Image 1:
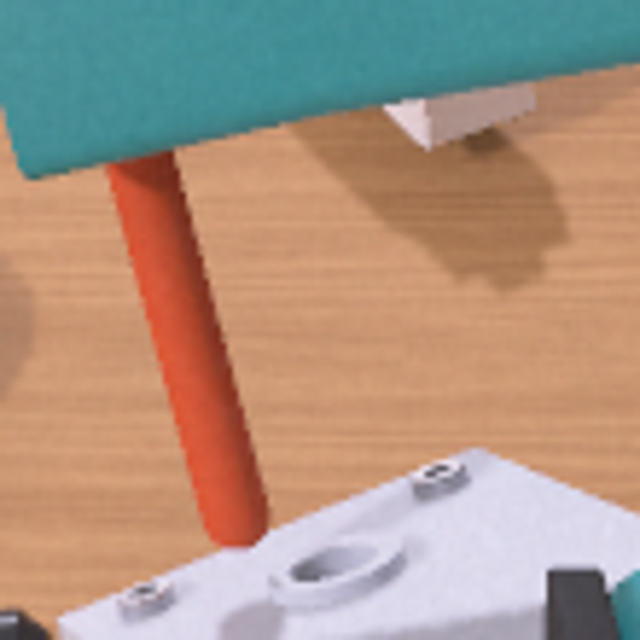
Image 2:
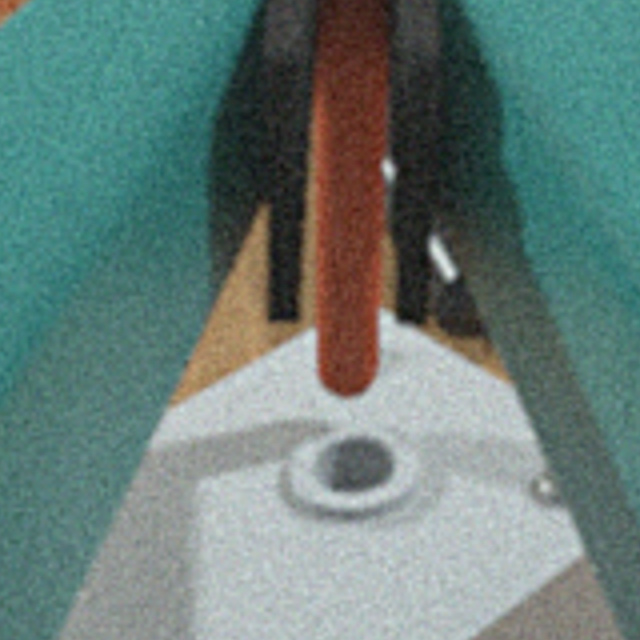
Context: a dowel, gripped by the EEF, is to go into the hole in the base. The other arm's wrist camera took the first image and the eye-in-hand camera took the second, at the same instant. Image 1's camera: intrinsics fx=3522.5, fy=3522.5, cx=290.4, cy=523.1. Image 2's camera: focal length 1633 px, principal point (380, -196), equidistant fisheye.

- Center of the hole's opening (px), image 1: (334, 561)
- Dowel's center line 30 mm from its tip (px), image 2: (352, 49)
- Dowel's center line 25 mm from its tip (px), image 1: (152, 207)
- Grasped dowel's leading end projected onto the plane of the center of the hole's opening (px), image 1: (253, 576)

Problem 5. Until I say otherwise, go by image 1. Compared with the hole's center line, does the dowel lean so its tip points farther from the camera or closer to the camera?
Closer

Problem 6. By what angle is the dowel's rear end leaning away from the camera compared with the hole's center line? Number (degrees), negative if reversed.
7.0
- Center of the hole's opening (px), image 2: (354, 463)
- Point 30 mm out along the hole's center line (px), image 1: (214, 159)
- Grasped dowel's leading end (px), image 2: (346, 391)
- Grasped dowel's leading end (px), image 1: (245, 549)

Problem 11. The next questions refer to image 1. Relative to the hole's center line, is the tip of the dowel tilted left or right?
Left
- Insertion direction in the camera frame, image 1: [0.27, 0.91, 0.31]
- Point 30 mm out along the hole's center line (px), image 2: (305, 127)

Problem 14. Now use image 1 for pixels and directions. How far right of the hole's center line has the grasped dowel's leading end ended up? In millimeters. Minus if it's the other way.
-5.8
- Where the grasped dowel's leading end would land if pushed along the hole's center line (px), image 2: (349, 412)

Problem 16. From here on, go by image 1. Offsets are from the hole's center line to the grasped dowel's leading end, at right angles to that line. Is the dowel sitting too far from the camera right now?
Yes

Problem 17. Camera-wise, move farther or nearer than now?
Nearer
